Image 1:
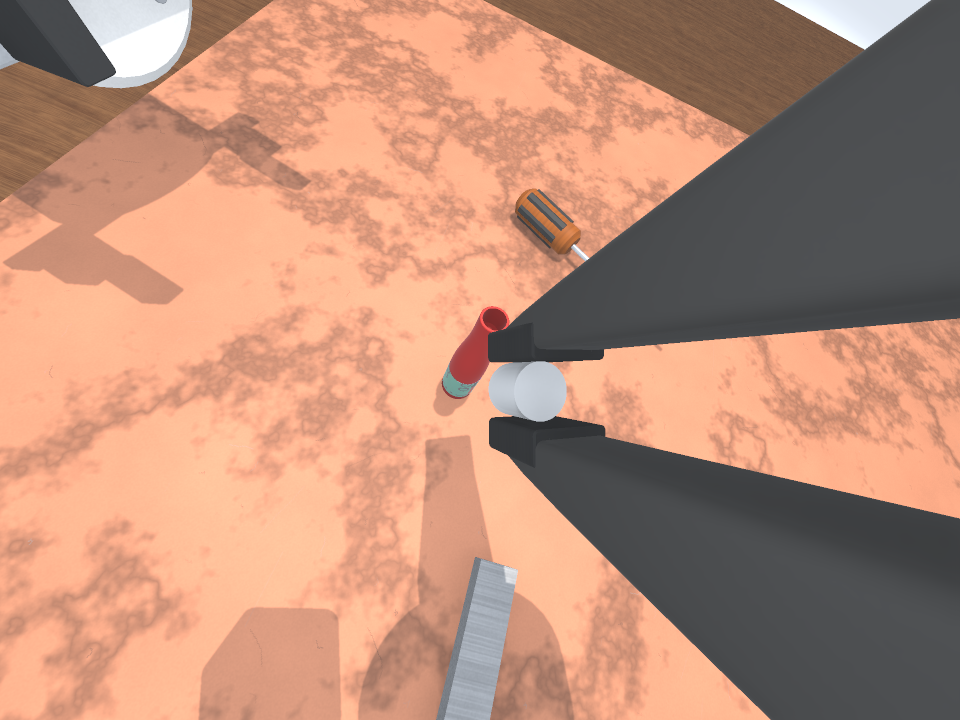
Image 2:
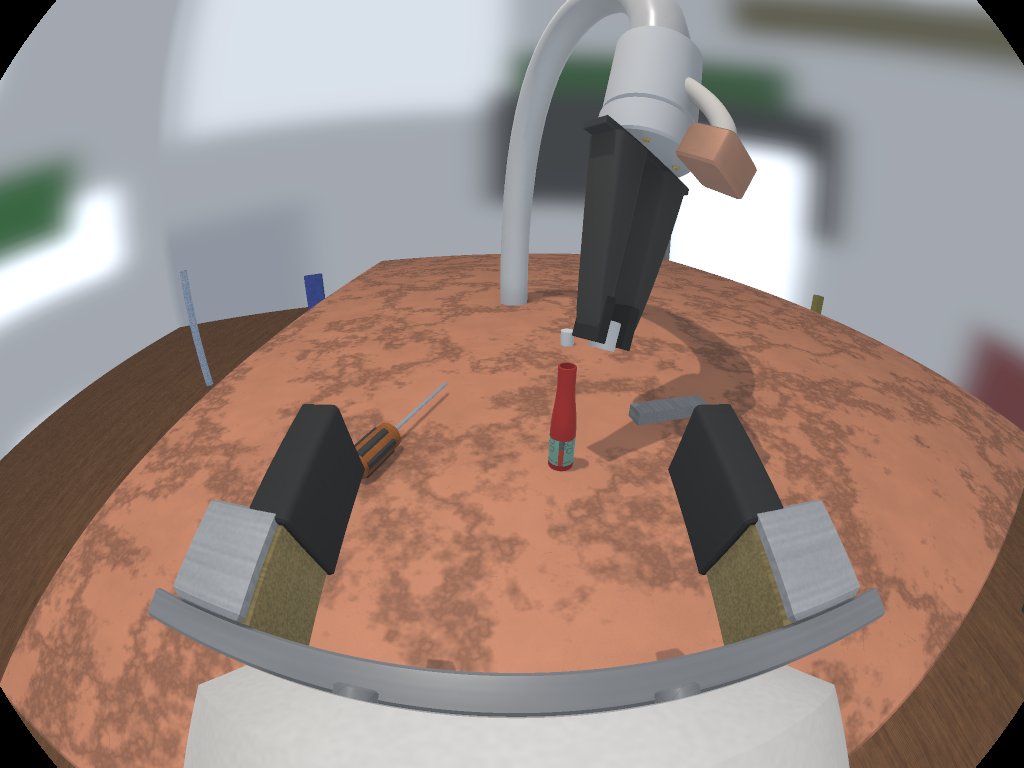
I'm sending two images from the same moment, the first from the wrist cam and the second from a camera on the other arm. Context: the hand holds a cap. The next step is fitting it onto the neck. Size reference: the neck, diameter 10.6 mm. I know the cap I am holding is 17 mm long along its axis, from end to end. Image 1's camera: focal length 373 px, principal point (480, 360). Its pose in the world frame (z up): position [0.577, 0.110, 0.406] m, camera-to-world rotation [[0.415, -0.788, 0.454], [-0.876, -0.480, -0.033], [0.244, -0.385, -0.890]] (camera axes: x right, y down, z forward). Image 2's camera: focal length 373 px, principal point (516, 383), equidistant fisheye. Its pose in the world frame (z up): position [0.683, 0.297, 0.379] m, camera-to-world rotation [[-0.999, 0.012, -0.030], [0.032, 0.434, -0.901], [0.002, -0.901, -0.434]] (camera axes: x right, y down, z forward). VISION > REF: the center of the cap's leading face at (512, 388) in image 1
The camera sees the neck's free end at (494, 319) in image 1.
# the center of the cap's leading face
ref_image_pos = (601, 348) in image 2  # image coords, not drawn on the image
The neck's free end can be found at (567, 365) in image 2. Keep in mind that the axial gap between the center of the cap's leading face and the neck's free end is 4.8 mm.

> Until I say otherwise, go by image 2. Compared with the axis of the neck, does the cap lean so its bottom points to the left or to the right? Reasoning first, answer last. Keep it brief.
Bottom at (601, 348)
10 mm back along its center line: (605, 332)
If it were straight, that would be at (602, 332)
The difference has a component of 3.0 px to the right
At about 1.68 px/mm, that's 3.0 / 1.68 = 1.8 mm
Its rear end leans asin(1.8 / 10) = 10° that way, so its bottom points to the left
Answer: left
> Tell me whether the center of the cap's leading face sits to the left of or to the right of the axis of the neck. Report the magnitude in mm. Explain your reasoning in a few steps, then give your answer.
Bottom at (601, 348), neck at (567, 365)
Gap along the axis ≈ 4.8 mm
Pushed straight on, it lands at (600, 356)
Its miss has a component of 31.8 px to the right
Scale that way ≈ 1.72 px/mm
Offset = 31.8 / 1.72 = 18.5 mm
Answer: 18.5 mm right
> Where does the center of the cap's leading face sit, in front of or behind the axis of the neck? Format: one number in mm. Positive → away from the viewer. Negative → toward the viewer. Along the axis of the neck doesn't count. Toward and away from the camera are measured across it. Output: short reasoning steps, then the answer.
Image 2: bottom at (601, 348), neck at (567, 365)
Image 1: bottom at (512, 388), neck at (494, 319)
Let g be the gap along the axis, d the offset away from image 2's camera, and s the offset to the right in image 2
s ≈ 18.5 mm
In image 2 it looks 11.5 mm out along the axis: 0.92 g + 0.39 d - 0.02 s = 11.5
In image 1 it looks 15.3 mm across the axis (right is positive): 0.98 d - 0.2 s = 15.3
Solving: g = 4.7 mm, d = 19.4 mm
Answer: 19.4
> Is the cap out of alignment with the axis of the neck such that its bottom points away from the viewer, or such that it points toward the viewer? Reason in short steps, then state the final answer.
Bottom at (601, 348)
10 mm back along its center line: (605, 332)
If it were straight, that would be at (602, 332)
The difference has a component of 1.6 px away from the viewer
At about 0.51 px/mm, that's 1.6 / 0.51 = 3.1 mm
Its rear end leans asin(3.1 / 10) = 18° that way, so its bottom points toward the viewer
Answer: toward
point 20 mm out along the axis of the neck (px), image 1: (513, 286)
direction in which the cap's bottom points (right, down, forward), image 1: [-0.36, 0.03, 0.93]
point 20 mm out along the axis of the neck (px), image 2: (569, 331)
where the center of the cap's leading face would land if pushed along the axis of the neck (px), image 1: (507, 393)
